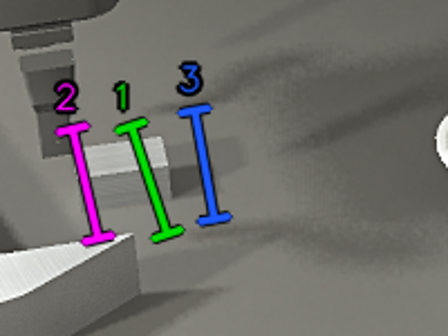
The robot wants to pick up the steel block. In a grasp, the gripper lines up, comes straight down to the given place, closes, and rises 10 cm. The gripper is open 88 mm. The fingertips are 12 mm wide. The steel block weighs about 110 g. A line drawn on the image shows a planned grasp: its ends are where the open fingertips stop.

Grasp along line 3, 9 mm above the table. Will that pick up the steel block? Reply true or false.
false
